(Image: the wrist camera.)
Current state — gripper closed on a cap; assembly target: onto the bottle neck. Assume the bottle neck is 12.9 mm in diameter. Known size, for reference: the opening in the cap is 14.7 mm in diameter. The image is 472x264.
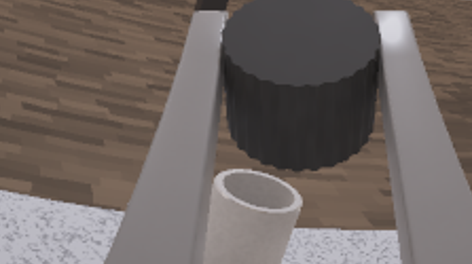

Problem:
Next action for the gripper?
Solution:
Tilt the cap's top 12° right and 25° farther from the camera, pivoting on its leading end. Move the cap 2 mm left and 1 mm farther from the camera. Then push it straight on.
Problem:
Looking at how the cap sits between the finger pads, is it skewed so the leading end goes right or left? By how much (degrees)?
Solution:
0°
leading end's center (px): [300, 119]
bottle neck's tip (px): [258, 190]
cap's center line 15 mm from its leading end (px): [301, 35]
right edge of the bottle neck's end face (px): [302, 202]
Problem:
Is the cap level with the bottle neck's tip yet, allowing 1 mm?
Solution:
no
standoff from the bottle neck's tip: 13 mm
